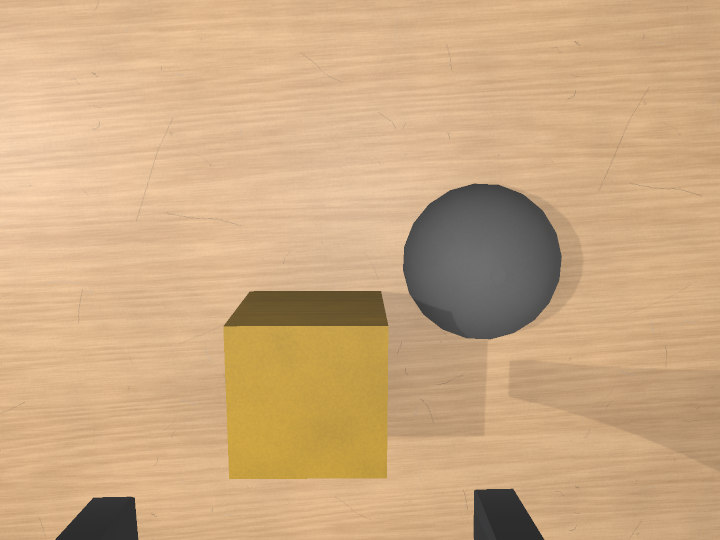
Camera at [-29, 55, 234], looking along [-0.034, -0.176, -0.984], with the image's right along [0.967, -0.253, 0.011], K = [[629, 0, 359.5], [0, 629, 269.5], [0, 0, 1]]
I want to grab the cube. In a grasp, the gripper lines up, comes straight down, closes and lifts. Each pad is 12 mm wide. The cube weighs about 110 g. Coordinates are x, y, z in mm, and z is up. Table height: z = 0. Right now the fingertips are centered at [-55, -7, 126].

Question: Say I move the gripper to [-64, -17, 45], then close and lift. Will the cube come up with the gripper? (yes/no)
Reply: yes
